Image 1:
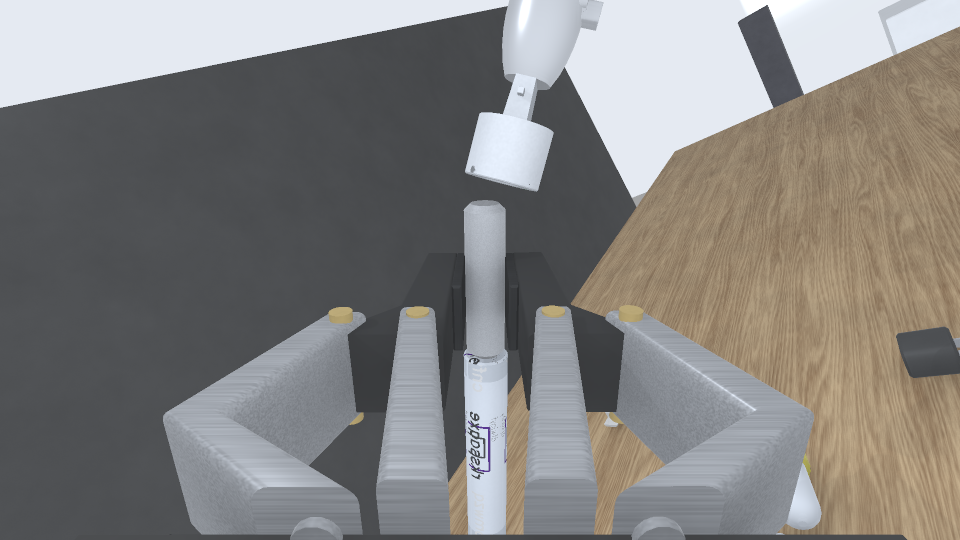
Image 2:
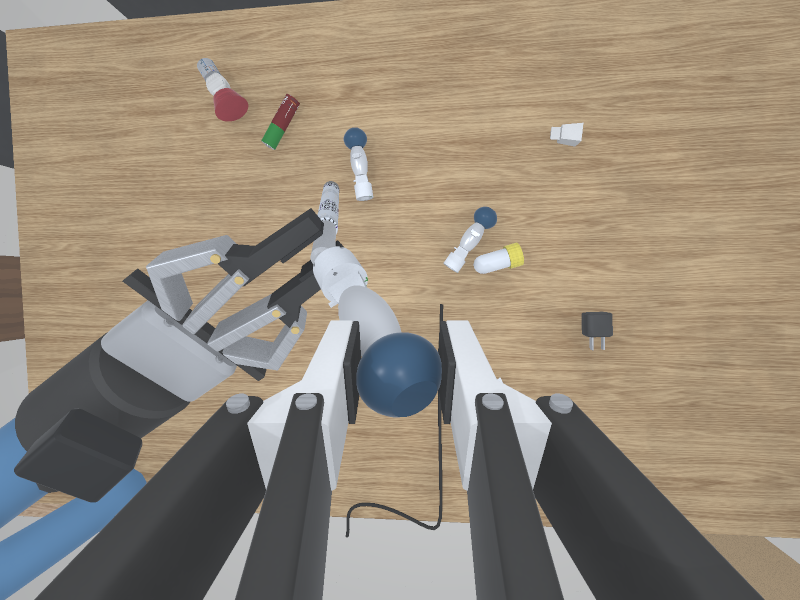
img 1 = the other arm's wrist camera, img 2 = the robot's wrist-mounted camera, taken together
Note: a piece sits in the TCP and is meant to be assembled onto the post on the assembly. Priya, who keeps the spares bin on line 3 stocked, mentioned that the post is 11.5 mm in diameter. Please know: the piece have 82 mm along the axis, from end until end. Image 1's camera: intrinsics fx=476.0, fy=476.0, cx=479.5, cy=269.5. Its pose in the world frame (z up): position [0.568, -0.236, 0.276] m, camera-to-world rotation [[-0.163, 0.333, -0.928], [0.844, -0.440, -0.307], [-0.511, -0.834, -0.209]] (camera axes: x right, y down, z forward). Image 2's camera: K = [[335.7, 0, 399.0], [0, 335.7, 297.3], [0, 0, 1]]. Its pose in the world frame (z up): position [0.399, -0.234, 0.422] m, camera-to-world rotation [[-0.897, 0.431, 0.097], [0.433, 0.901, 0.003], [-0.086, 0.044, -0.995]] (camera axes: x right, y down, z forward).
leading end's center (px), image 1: (501, 182)
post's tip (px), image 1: (484, 203)
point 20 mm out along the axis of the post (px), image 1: (484, 126)
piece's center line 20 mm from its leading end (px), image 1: (520, 109)
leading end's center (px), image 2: (334, 266)
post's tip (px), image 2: (322, 259)
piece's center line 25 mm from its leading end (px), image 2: (352, 295)
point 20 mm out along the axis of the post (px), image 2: (320, 278)
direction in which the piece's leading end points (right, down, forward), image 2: [-0.43, -0.55, 0.72]
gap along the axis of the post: 0.5 cm
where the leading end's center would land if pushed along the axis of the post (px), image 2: (335, 262)
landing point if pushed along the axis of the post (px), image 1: (501, 200)

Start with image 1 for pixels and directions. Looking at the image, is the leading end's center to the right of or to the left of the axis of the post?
right

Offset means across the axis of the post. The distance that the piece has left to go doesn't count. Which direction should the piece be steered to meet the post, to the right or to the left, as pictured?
It should be steered to the left.

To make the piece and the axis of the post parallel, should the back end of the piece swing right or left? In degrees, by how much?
15 deg left

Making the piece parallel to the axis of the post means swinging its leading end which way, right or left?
right

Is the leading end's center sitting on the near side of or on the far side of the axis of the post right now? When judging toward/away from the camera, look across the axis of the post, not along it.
far side

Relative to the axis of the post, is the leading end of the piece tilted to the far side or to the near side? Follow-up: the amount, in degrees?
11 deg to the near side

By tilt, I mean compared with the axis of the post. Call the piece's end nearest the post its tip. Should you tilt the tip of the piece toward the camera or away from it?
away
